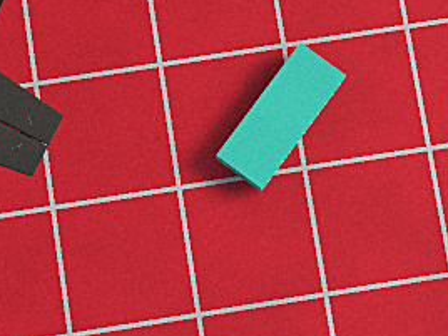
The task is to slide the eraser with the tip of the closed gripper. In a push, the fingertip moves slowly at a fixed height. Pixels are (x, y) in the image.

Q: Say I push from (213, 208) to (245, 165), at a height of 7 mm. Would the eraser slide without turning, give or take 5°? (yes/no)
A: yes
